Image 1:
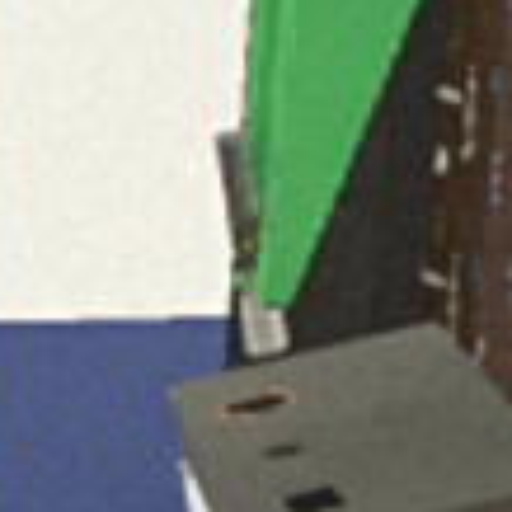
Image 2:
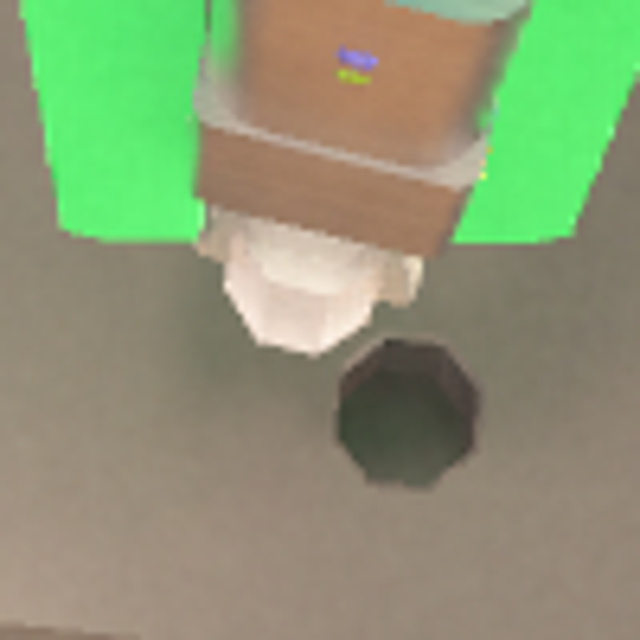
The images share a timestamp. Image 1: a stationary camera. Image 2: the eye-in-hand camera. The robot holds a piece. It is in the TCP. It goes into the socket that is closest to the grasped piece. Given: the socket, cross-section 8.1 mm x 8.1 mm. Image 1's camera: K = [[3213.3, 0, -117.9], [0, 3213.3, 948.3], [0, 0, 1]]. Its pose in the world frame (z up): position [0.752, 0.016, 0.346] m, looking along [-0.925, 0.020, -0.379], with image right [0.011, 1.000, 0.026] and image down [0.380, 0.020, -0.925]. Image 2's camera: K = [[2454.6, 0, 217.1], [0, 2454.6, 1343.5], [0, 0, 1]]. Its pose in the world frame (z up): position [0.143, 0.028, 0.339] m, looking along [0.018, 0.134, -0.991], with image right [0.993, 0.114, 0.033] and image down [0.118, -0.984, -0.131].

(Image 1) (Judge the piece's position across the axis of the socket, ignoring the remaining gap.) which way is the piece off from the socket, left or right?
right
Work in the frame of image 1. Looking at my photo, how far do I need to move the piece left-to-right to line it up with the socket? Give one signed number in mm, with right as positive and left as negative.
-0.9 mm
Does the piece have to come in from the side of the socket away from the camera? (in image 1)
Yes
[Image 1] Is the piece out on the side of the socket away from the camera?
Yes
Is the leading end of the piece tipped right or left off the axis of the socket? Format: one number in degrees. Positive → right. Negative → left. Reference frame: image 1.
-1
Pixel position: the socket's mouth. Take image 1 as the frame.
(282, 450)
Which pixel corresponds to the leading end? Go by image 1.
(267, 348)
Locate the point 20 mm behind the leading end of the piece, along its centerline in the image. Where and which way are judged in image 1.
(249, 245)
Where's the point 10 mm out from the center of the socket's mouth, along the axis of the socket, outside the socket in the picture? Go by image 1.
(272, 400)
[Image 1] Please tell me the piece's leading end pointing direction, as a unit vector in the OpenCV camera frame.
[0.22, 0.89, 0.41]
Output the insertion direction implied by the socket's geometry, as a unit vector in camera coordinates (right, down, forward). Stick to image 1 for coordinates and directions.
[0.23, 0.90, 0.37]
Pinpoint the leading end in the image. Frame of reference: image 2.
(302, 276)
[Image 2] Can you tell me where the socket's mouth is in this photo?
(407, 411)
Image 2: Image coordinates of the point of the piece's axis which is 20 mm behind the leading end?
(336, 132)
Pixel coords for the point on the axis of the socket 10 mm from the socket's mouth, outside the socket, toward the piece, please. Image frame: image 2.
(422, 365)
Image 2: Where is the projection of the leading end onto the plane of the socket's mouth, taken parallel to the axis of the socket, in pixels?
(289, 370)
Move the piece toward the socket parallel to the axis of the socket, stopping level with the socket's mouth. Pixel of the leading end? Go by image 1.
(285, 440)
